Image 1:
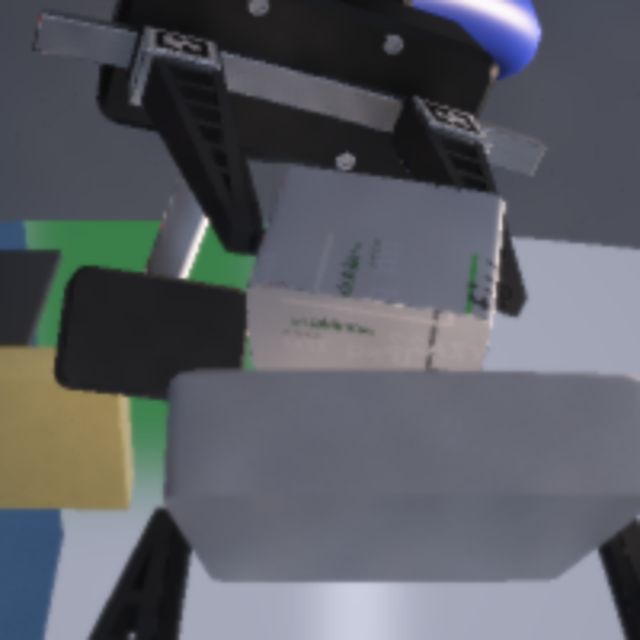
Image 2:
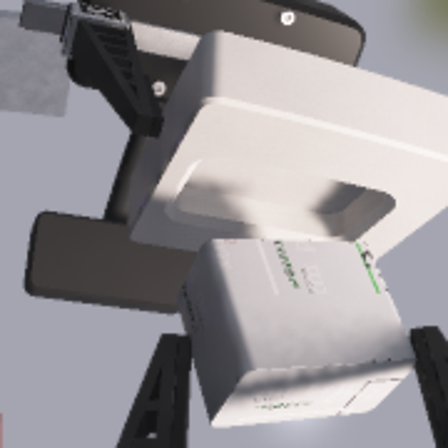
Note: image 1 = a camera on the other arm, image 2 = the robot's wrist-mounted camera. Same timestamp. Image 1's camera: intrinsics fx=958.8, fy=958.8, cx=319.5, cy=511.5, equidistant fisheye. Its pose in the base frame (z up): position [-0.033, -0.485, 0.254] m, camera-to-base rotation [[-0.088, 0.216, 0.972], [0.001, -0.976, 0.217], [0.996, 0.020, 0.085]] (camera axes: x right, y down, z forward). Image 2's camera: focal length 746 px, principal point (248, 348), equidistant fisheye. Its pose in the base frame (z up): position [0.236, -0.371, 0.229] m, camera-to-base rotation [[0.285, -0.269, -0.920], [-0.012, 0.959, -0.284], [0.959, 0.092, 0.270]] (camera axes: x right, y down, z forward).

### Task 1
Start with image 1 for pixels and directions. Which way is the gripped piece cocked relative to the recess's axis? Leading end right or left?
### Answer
left
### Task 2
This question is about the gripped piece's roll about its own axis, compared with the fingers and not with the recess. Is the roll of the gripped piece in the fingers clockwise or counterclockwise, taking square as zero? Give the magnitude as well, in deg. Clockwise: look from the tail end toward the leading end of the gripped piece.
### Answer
21.6 degrees clockwise
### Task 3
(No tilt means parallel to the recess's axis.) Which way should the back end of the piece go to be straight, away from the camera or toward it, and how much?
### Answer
Toward the camera, 16.2 degrees.
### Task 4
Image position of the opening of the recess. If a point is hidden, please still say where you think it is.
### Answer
(377, 440)
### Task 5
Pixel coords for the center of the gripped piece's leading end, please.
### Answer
(365, 345)
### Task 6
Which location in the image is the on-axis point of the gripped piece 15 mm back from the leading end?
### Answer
(379, 277)
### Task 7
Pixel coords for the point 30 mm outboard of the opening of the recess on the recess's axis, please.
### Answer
(373, 263)
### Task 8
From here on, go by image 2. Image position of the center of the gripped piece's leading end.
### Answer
(273, 272)
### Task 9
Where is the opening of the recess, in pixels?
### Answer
(279, 207)
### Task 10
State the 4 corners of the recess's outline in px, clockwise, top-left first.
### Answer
(206, 158), (394, 199), (338, 247), (168, 216)
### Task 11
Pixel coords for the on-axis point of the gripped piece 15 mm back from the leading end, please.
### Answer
(295, 334)
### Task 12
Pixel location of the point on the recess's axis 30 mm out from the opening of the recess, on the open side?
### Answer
(282, 341)
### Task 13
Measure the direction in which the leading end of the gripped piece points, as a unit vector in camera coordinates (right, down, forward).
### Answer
[-0.27, -0.84, 0.46]
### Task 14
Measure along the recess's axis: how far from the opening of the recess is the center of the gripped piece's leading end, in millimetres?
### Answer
15 mm
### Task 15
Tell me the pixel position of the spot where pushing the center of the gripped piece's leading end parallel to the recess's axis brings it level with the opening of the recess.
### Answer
(272, 206)
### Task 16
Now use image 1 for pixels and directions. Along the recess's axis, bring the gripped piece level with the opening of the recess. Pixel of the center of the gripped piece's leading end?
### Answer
(366, 440)
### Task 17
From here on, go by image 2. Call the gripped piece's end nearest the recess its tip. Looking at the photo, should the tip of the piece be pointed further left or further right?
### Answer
It should be pointed further right.
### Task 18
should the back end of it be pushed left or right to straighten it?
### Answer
left
